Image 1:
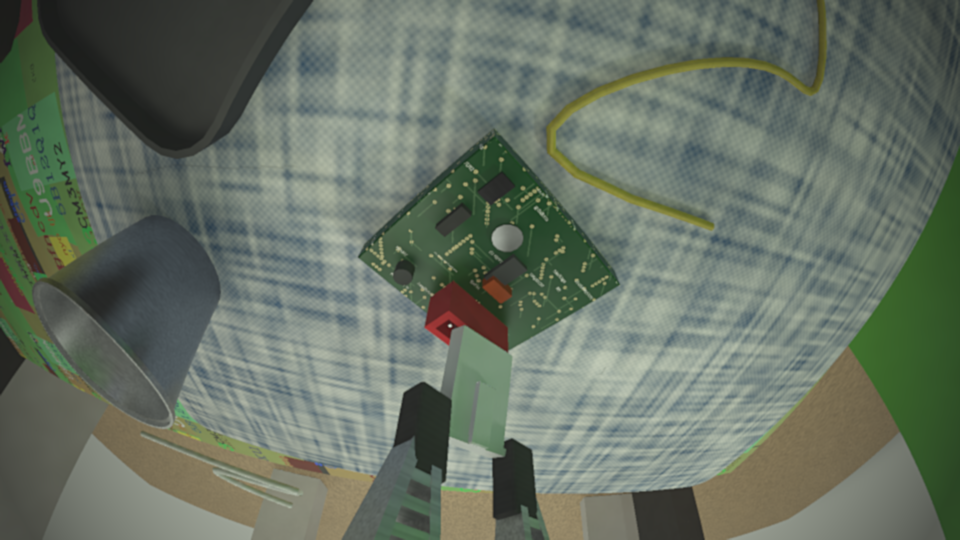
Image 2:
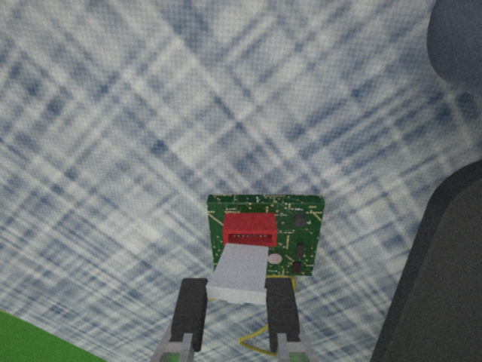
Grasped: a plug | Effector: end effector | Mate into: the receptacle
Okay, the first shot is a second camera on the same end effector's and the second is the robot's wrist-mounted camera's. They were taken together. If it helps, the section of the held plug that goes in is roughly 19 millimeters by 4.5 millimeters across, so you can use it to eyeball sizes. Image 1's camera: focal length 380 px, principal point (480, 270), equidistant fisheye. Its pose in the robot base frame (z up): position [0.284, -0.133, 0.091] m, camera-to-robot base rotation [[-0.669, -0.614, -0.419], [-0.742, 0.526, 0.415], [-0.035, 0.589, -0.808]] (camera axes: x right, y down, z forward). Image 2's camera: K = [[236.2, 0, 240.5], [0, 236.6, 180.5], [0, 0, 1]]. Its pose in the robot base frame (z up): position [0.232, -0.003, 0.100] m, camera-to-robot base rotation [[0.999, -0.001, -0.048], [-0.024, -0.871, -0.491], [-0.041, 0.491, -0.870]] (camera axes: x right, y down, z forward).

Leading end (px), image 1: (483, 342)
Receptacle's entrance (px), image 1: (467, 343)
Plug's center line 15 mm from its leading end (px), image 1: (476, 394)
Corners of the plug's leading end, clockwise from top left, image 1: (452, 329), (464, 324), (512, 355), (500, 358)
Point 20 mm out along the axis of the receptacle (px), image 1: (462, 404)
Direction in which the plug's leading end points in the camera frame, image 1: [0.13, -0.76, 0.64]
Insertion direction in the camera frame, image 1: [0.03, -0.59, 0.81]
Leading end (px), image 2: (247, 248)
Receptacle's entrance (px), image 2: (249, 238)
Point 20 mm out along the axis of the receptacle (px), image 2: (249, 275)
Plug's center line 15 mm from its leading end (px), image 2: (241, 269)
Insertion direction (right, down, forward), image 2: [0.04, -0.49, 0.87]
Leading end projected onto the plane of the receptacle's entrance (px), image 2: (247, 246)
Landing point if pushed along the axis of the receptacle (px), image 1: (483, 338)

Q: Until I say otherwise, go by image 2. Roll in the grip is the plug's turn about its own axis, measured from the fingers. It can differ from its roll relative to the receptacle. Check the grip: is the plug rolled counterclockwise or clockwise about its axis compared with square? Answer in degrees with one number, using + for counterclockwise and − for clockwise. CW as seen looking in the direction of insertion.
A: -1

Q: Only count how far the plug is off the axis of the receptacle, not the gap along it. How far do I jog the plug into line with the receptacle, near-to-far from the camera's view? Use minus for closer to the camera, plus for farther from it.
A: -4.9 mm

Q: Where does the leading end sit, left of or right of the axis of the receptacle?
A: Left

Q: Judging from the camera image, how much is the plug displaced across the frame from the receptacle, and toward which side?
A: 1.2 mm toward the left

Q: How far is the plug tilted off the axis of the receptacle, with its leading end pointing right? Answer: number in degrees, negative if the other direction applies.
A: 7

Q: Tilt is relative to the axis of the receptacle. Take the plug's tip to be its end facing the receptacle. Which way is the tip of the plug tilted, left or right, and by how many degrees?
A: Right, 7 degrees

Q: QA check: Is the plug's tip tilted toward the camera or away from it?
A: The tip is tilted 13° away from the camera.

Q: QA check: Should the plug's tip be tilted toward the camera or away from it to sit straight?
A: The tip should be tilted 13° toward the camera.
